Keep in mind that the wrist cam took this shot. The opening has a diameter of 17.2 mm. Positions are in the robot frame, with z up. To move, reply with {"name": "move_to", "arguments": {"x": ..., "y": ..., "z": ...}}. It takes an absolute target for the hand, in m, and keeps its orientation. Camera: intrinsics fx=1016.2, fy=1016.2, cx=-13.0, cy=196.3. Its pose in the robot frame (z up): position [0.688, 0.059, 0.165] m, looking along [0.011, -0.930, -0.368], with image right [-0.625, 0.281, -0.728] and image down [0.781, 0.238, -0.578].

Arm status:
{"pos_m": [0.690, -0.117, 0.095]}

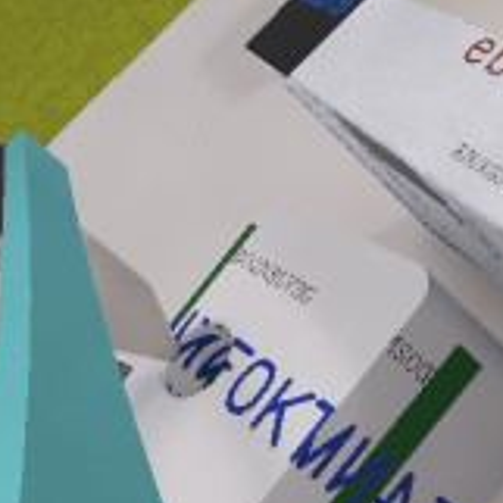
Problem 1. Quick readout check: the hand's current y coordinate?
-0.117
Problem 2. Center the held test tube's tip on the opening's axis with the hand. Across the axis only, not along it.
{"name": "move_to", "arguments": {"x": 0.688, "y": -0.116, "z": 0.095}}
